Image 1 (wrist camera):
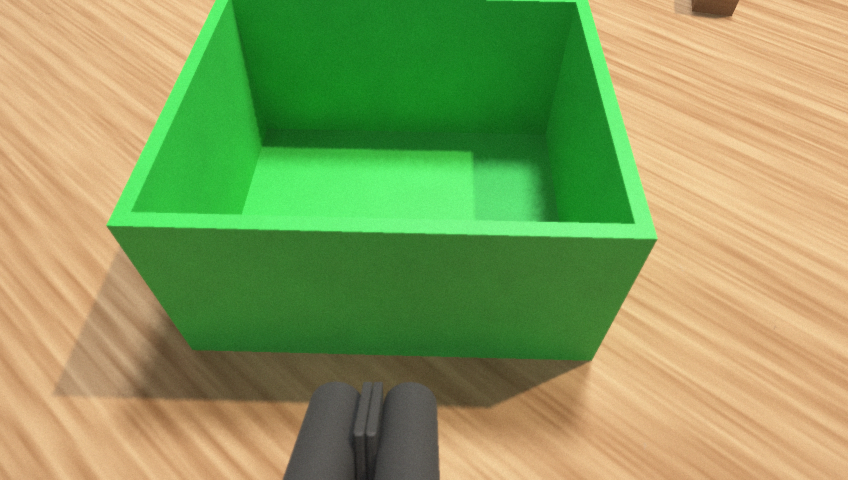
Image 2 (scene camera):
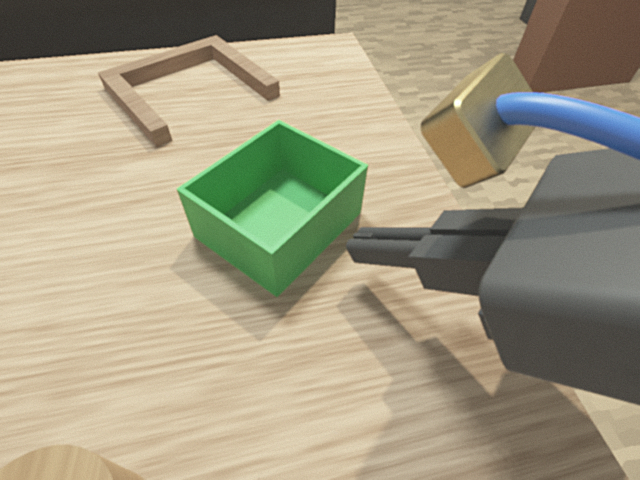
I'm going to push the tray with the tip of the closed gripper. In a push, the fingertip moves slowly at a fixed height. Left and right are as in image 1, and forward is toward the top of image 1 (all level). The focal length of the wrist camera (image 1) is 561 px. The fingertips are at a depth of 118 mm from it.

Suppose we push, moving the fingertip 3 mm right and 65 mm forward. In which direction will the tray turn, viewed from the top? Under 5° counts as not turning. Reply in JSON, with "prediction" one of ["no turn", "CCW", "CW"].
{"prediction": "no turn"}

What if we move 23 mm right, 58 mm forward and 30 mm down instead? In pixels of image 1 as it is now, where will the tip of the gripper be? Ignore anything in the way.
(461, 278)

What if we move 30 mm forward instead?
(380, 304)

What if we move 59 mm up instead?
(344, 259)
